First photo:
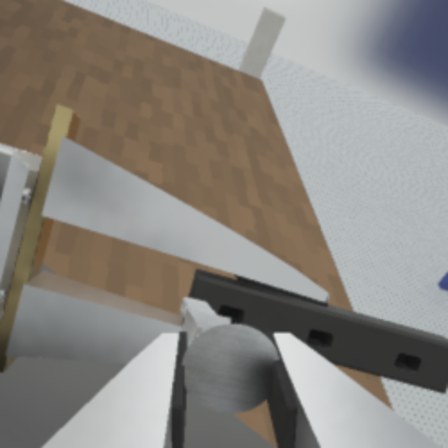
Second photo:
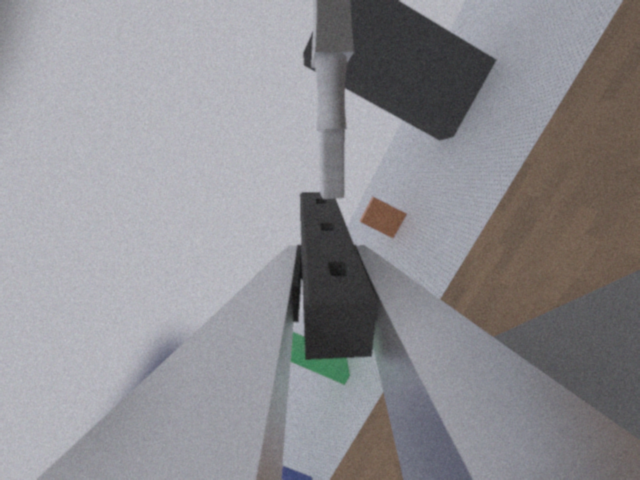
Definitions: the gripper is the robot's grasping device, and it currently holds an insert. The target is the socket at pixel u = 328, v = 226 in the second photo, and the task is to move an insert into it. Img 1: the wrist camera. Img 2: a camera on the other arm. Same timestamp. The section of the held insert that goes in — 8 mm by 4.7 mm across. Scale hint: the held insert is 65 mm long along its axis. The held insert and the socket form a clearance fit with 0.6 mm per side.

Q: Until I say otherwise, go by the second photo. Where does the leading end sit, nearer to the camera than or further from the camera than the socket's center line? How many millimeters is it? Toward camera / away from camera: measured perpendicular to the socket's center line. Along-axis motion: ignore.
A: nearer, 49 mm
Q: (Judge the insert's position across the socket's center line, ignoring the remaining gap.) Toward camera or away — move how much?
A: 49 mm away from the camera.
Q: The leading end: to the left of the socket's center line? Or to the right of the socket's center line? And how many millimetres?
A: right, 1 mm
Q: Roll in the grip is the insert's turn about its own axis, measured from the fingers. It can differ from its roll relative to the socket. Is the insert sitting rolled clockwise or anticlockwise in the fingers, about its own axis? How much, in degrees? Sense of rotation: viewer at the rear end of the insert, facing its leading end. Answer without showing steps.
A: clockwise, 15°
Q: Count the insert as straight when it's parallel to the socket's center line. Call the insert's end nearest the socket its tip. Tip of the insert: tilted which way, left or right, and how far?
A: 2° to the right
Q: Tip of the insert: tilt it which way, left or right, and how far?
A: 2° to the left
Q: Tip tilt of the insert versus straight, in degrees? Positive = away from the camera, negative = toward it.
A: -7°
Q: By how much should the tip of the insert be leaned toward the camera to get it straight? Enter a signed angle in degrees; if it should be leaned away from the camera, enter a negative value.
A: -7°
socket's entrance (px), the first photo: (320, 339)
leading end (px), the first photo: (193, 306)
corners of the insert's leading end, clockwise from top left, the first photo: (183, 296), (207, 302), (204, 316), (179, 310)
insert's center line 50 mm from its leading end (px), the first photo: (219, 349)
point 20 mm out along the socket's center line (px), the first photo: (332, 353)
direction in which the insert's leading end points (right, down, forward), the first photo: [-0.12, -0.23, 0.97]
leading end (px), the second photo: (331, 195)
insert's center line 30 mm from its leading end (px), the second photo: (330, 40)
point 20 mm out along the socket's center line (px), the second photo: (329, 176)
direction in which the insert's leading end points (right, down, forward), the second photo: [0.02, 0.95, 0.30]
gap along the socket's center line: 27 mm
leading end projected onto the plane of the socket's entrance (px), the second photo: (329, 297)
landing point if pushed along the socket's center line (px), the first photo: (194, 293)
